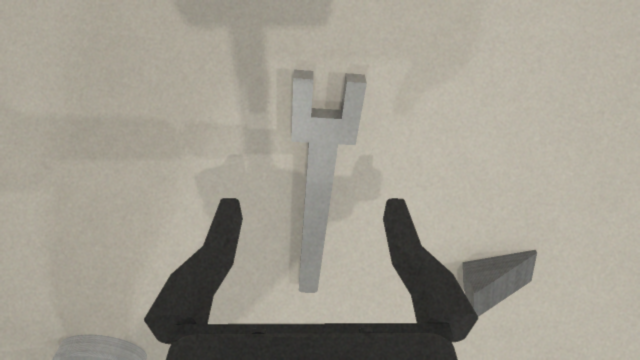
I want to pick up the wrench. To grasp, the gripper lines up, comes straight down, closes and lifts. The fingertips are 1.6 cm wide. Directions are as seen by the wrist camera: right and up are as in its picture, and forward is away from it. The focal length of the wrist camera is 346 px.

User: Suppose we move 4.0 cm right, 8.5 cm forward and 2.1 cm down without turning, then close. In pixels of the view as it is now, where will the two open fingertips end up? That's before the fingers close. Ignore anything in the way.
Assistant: (324, 228) and (417, 228)

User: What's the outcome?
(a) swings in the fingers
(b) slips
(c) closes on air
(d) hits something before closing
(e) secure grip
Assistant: d

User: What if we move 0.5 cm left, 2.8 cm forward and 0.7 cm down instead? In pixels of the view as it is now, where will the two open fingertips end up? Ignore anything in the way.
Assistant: (243, 218) and (365, 218)

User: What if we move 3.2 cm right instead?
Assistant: (308, 210) and (451, 210)

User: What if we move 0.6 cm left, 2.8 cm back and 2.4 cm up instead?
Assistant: (208, 153) and (381, 153)

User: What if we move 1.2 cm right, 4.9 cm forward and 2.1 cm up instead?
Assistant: (279, 169) and (389, 169)

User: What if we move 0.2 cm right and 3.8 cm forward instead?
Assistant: (259, 204) and (375, 204)

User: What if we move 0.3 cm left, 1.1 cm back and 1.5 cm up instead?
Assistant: (229, 178) and (383, 178)

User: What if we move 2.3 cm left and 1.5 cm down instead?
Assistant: (192, 242) and (336, 242)

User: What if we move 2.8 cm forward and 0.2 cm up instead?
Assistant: (252, 202) and (375, 202)
